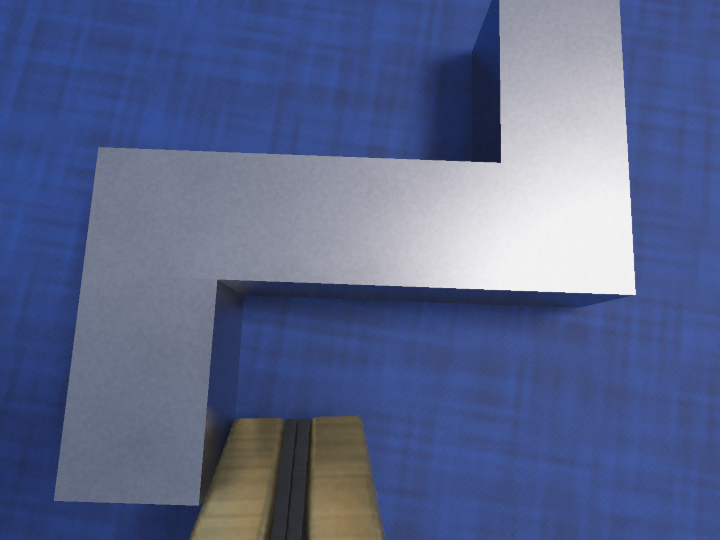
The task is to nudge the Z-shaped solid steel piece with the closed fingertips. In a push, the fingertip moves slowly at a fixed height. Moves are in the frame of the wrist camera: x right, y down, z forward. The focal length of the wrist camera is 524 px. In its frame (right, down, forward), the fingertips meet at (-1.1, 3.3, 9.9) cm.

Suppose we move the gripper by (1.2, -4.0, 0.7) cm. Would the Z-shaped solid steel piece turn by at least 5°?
No

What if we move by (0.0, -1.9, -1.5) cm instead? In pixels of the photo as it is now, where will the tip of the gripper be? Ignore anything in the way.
(289, 354)
